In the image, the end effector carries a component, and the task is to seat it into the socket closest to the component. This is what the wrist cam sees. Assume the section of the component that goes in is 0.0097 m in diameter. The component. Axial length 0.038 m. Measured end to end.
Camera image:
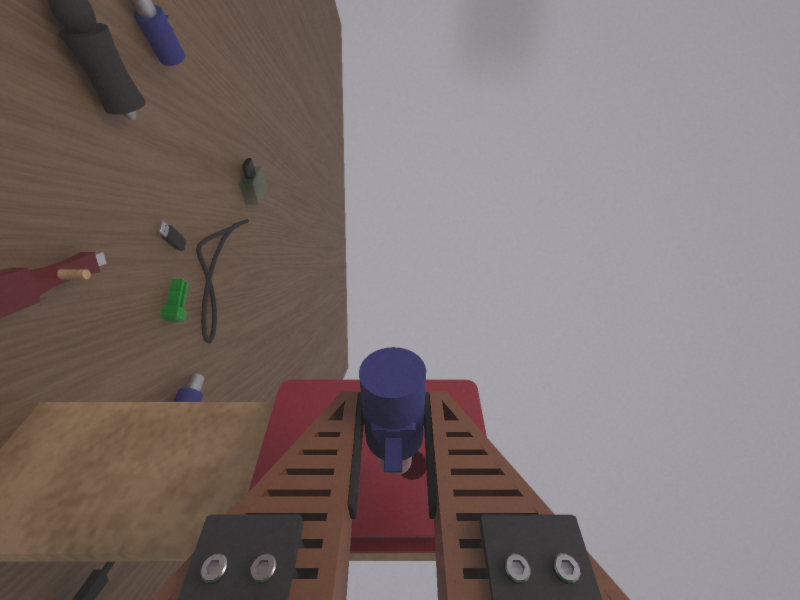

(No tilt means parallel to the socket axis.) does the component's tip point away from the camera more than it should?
no
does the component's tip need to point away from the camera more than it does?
yes
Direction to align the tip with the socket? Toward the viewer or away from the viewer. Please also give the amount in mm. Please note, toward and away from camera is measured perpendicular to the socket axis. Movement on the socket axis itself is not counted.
Away, 4.8 mm
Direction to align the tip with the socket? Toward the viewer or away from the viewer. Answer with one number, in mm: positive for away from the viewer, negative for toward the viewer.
4.8
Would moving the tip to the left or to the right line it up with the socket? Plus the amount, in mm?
Right, 5.0 mm
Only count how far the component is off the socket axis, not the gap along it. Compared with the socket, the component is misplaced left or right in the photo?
Left
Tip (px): [395, 460]
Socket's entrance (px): [411, 464]
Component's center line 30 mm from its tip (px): [393, 393]
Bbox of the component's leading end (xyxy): [379, 446, 410, 475]
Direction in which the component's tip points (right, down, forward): [0.01, 0.79, 0.61]
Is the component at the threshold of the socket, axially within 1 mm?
No
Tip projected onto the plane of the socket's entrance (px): [395, 478]
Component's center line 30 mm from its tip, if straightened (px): [394, 398]
